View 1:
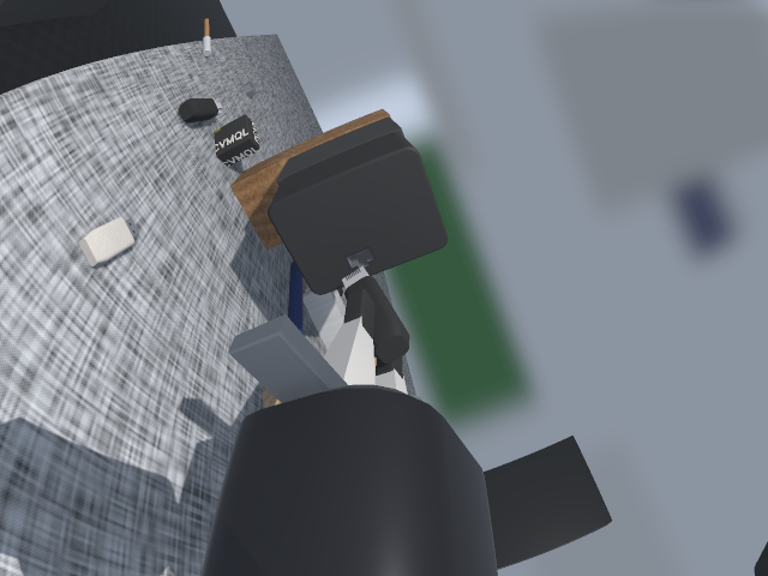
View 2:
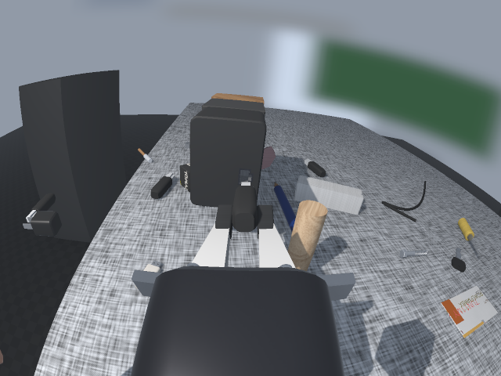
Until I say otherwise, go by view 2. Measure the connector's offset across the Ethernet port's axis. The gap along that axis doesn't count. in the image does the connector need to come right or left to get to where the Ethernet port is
left
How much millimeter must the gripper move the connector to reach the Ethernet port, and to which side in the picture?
2.1 mm to the left
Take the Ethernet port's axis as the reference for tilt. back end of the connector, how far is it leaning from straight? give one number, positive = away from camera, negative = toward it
-11°
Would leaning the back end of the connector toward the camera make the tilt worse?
Yes
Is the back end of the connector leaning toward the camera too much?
Yes
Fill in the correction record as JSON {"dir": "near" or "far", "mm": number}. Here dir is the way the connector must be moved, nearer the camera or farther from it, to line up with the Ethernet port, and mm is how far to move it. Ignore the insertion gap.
{"dir": "near", "mm": 4.0}
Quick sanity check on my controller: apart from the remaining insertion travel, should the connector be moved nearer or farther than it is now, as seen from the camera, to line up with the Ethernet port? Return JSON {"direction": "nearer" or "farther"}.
{"direction": "nearer"}
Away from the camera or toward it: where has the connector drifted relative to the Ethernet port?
Away from it
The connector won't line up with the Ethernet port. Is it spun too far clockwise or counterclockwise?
It's spun 7° too far counterclockwise.
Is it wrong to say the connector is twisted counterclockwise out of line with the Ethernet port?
No
